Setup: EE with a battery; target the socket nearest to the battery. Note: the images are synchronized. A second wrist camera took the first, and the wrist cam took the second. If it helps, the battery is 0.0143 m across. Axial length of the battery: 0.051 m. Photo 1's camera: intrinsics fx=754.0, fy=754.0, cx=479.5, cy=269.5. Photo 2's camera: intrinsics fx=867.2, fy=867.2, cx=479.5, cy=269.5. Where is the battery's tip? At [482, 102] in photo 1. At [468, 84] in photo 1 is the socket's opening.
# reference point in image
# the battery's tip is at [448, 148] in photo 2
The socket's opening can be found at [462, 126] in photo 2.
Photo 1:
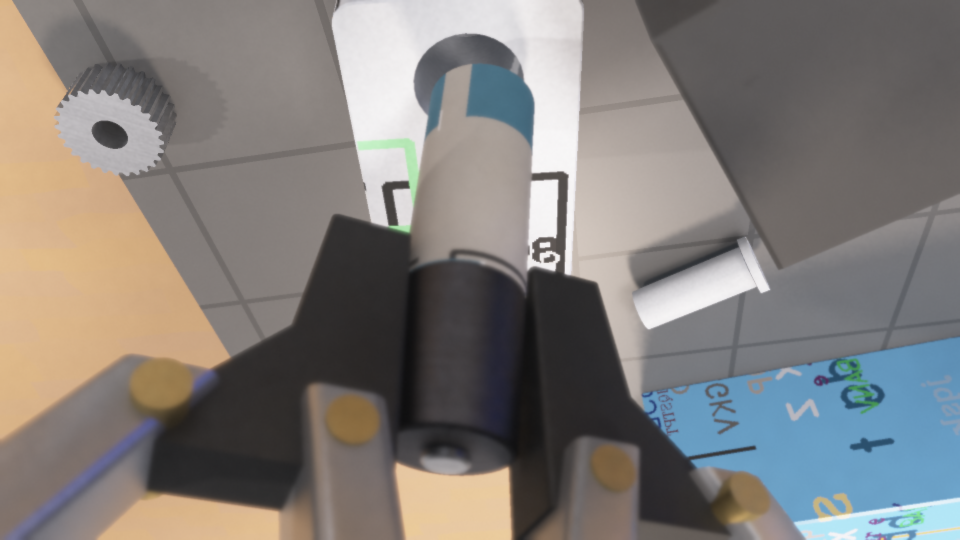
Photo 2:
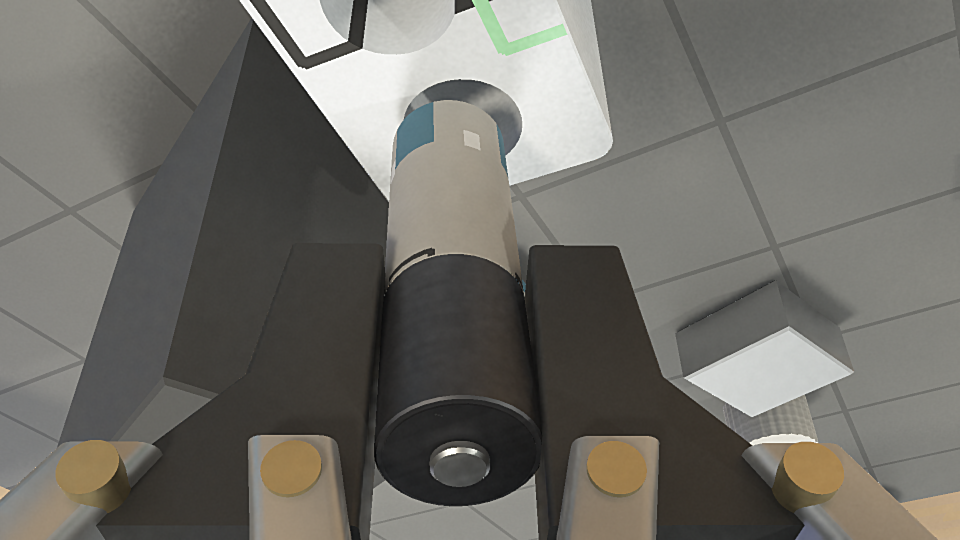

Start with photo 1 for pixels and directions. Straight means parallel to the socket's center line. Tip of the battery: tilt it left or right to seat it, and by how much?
Left by 7°

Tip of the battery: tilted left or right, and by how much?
Right by 7°

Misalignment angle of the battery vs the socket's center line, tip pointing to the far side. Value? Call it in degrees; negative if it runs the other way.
-11

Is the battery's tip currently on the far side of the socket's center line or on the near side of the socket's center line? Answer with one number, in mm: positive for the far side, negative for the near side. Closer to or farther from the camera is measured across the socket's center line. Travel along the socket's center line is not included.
0.5

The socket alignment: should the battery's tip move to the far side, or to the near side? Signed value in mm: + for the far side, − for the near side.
-0.5

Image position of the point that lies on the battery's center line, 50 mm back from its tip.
[446, 453]

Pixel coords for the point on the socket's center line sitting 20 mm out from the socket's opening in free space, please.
[472, 172]

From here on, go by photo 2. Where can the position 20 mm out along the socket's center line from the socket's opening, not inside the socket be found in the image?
[462, 242]

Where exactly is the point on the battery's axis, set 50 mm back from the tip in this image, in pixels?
[459, 457]

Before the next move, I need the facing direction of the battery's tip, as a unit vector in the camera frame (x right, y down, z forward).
[-0.05, -0.62, 0.78]

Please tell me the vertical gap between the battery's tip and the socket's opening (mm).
3.9 mm

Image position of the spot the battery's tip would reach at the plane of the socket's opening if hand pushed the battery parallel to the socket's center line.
[448, 128]

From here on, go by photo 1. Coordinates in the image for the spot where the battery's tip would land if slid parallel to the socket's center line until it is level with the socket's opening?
[481, 87]

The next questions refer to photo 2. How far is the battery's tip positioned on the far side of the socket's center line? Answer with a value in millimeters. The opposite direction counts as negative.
0.3

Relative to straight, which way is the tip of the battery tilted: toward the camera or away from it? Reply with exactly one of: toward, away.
away

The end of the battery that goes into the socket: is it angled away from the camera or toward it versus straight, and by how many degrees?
Away from the camera, 13°
